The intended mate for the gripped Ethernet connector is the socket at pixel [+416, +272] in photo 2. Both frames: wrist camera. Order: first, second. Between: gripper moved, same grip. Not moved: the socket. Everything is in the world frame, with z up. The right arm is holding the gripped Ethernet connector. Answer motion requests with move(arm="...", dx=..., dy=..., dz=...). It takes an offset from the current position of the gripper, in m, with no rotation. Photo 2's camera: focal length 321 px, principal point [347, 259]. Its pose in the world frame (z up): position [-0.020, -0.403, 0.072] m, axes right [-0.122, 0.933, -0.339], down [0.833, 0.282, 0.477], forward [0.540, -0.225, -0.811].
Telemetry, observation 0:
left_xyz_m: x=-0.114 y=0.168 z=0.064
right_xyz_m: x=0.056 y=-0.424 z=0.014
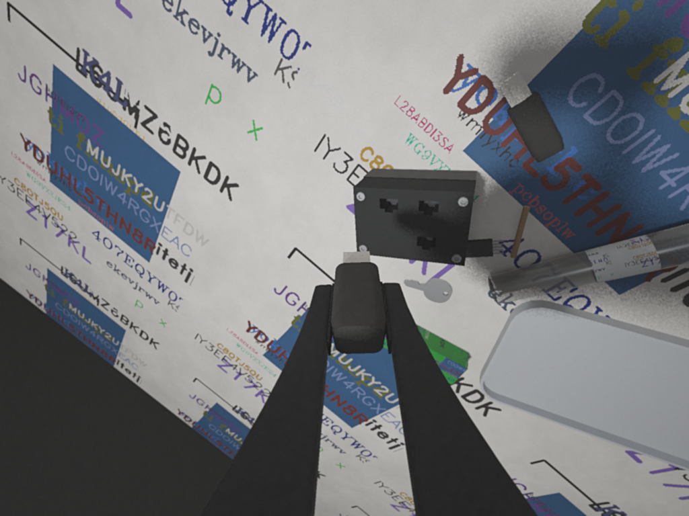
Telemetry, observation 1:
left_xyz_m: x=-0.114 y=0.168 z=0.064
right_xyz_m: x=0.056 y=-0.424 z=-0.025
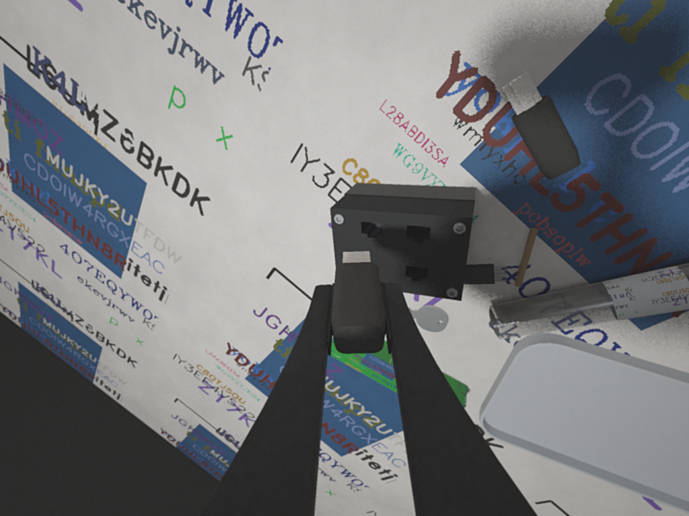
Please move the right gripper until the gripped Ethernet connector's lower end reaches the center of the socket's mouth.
move(arm="right", dx=0.020, dy=0.027, dz=-0.035)
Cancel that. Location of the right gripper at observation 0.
x=0.056 y=-0.424 z=0.014
